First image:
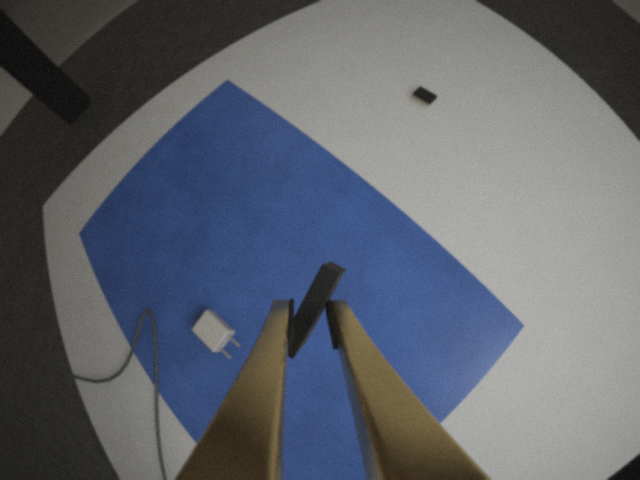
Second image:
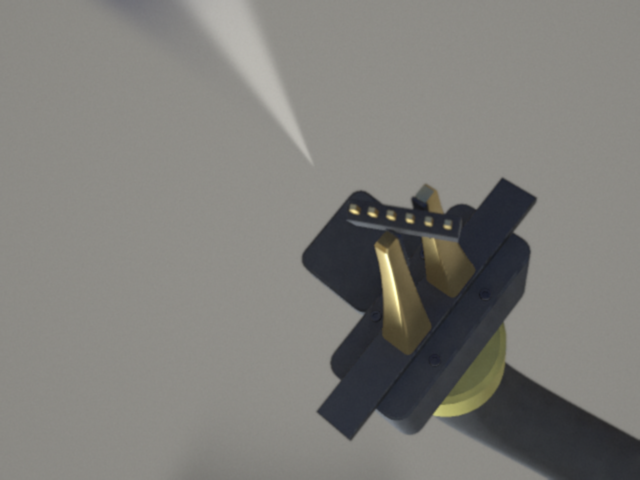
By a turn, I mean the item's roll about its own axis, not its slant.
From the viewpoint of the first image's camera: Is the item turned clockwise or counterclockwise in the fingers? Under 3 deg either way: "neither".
Clockwise
